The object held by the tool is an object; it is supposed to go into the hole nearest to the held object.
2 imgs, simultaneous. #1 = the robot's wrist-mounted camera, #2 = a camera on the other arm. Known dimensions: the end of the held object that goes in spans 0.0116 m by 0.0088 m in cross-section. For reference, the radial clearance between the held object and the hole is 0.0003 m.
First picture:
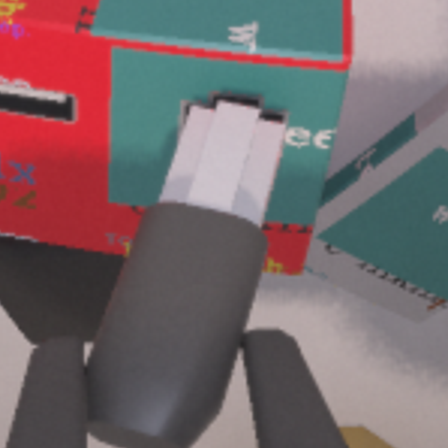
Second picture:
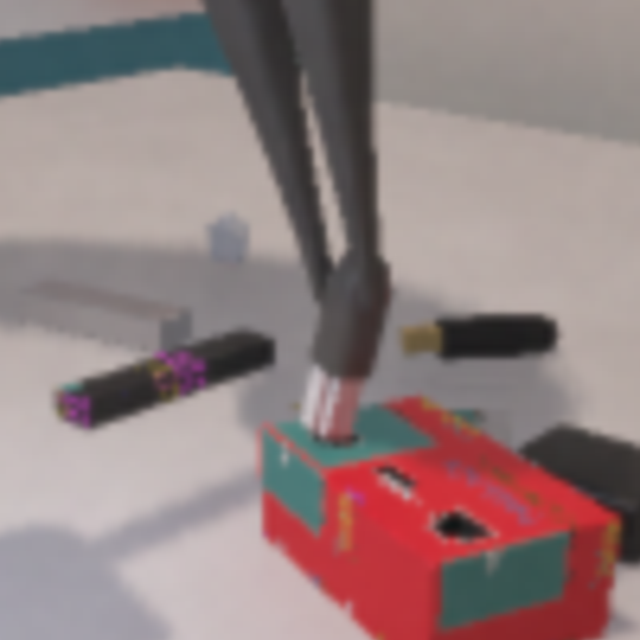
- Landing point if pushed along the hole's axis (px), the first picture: (239, 114)
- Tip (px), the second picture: (326, 426)
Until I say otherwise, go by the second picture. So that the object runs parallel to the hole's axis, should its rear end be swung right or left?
Left
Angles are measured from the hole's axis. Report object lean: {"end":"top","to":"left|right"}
{"end":"top","to":"right"}
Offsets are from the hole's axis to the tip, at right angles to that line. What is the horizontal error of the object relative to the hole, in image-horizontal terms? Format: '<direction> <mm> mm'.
left 2.8 mm
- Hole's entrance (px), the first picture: (232, 129)
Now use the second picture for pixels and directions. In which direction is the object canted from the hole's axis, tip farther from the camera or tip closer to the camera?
Farther
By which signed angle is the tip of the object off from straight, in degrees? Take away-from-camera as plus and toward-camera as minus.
+2°
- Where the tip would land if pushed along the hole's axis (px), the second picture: (325, 436)
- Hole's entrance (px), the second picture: (337, 435)
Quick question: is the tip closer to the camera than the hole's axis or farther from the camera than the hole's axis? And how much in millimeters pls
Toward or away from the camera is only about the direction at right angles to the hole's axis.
0.8 mm closer
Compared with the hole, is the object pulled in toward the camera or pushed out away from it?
Pulled in
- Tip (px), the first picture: (237, 128)
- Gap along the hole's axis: 2.5 mm
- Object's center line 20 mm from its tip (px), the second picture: (345, 348)
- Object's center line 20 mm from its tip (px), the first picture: (193, 269)
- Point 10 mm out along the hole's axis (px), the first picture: (224, 188)
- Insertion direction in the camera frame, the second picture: [0.02, 0.89, 0.45]
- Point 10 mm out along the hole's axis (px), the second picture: (338, 395)
